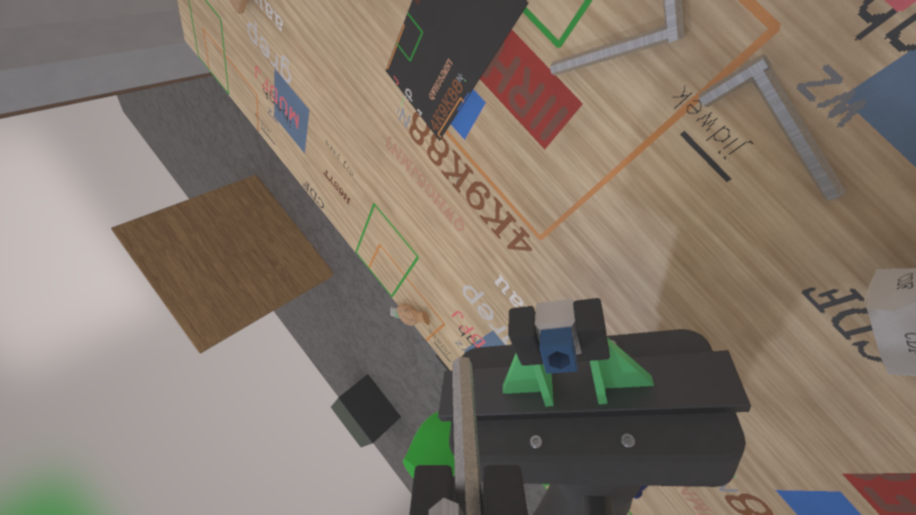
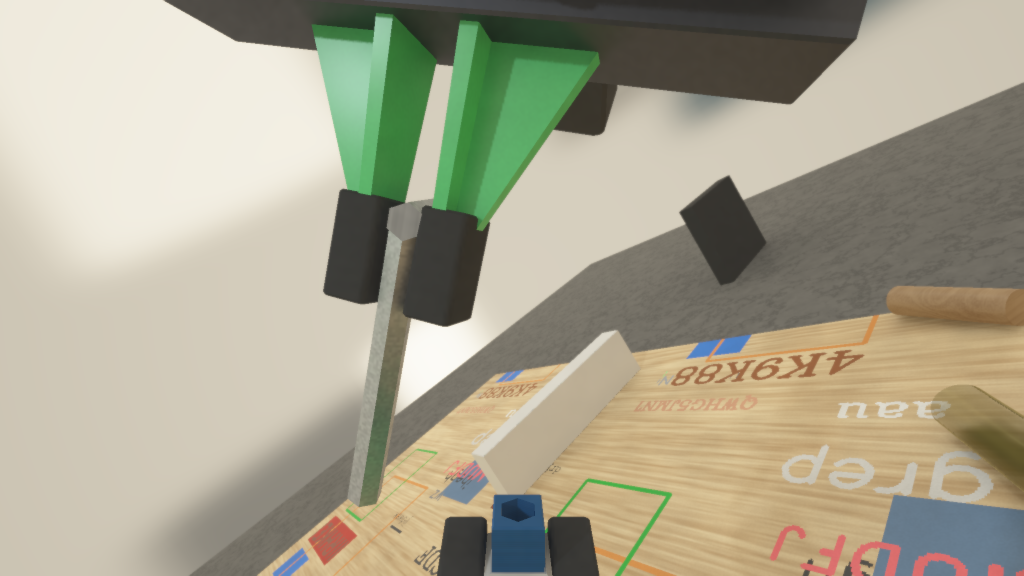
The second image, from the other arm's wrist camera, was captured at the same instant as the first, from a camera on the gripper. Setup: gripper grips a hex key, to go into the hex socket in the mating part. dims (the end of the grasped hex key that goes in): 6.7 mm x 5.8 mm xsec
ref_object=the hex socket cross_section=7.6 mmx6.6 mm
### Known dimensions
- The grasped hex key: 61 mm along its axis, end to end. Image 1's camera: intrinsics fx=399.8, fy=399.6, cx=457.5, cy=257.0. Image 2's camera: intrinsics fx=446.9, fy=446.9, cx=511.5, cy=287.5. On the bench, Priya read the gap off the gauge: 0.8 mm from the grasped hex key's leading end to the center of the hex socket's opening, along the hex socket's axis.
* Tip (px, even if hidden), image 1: (462, 362)
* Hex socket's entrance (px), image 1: (558, 360)
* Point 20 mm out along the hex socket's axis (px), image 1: (559, 411)
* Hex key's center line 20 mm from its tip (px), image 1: (464, 413)
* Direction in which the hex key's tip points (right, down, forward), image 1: [-0.03, -0.51, 0.86]
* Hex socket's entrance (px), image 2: (517, 509)
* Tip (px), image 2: (364, 497)
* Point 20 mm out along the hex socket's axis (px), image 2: (518, 412)
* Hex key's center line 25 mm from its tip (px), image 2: (382, 386)
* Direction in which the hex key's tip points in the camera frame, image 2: [-0.21, 0.95, 0.22]
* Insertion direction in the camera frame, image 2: [0.00, 0.99, 0.13]
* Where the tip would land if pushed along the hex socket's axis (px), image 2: (364, 500)
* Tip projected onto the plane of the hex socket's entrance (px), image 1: (462, 361)
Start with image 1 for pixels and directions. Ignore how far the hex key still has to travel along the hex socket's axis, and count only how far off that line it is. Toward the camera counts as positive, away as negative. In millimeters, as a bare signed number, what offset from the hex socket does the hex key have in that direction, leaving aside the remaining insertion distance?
-7
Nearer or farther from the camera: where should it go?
nearer
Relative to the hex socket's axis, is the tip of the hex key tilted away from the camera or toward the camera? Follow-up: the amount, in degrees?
Toward, 1 degree
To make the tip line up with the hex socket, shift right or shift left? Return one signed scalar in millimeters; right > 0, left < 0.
31
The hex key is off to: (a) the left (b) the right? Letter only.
a
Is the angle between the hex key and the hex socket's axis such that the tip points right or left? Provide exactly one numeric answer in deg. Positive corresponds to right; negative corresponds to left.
-13
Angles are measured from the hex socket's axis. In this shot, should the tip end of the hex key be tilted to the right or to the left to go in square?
It should be tilted to the right.
